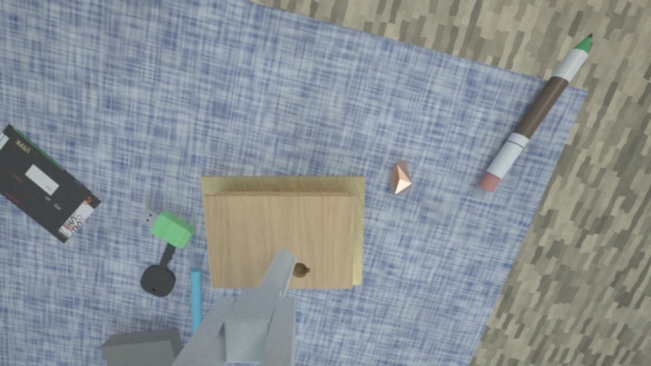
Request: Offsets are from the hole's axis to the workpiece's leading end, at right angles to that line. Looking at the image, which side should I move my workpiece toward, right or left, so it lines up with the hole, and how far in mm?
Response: Right, 12 mm
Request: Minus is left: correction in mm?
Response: 12 mm
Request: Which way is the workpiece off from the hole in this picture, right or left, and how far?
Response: Left, 12 mm
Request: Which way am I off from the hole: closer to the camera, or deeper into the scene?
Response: Closer to the camera.
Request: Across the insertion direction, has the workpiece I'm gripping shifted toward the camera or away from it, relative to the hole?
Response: It has shifted toward the camera.
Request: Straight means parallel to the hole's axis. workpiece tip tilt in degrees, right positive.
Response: 2.2
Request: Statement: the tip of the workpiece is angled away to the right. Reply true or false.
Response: true
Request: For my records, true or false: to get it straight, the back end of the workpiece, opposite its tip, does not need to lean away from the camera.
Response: False
